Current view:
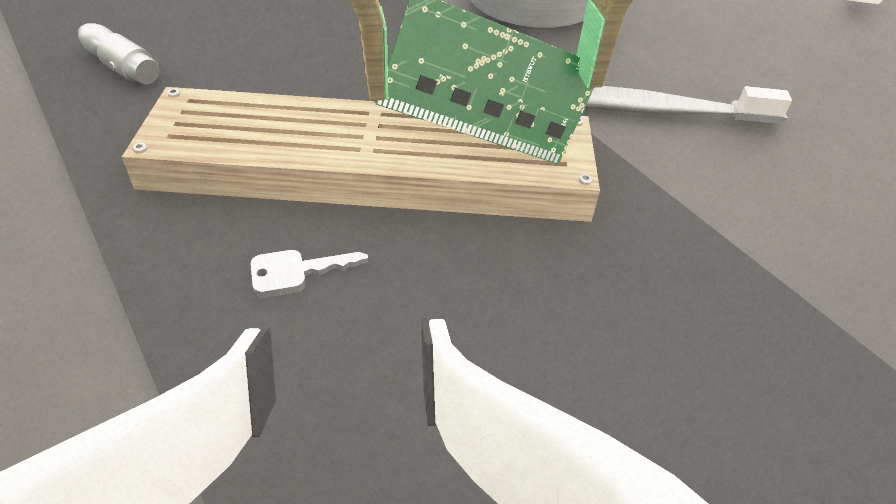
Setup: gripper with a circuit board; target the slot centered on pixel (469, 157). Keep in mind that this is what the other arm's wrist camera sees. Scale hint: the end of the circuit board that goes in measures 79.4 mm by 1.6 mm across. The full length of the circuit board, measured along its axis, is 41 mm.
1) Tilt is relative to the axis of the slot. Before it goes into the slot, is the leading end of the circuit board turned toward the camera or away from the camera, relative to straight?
toward
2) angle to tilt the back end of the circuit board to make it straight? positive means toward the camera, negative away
+25°
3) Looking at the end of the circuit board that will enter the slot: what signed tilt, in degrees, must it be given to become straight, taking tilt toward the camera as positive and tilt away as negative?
-25°
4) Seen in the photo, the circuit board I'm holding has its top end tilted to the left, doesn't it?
No
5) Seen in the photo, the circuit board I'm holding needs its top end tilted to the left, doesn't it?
Yes
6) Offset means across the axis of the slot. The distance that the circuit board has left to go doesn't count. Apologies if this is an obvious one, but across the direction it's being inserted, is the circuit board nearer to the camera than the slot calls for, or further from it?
nearer
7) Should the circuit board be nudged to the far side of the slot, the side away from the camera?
Yes
